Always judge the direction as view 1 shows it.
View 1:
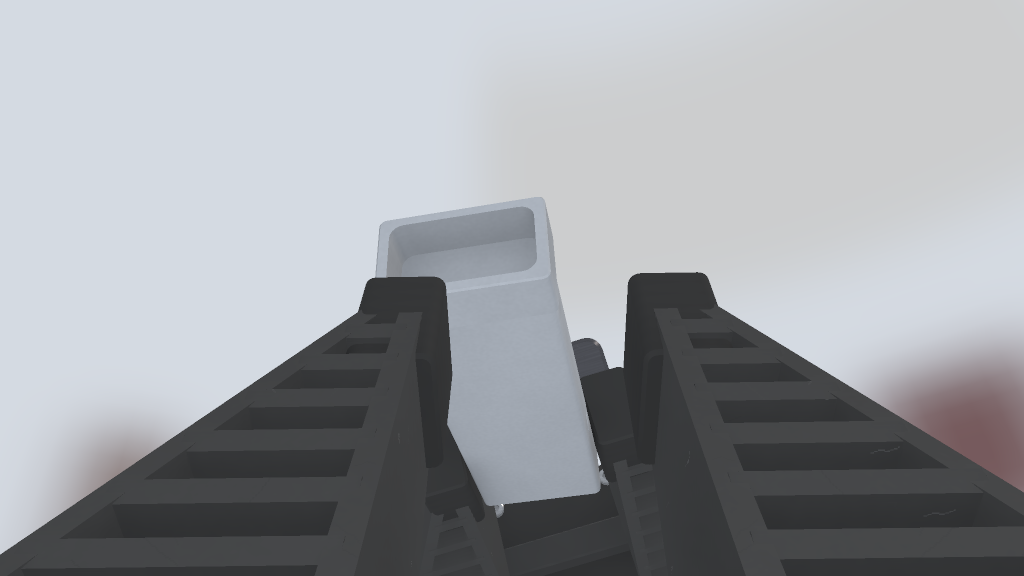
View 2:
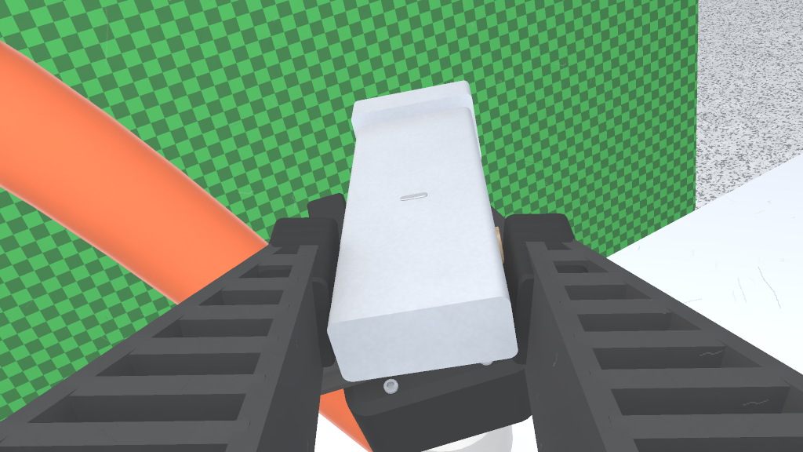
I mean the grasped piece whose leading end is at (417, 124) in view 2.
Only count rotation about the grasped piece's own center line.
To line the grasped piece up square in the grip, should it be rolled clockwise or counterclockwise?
counterclockwise
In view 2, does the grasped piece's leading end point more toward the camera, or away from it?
away
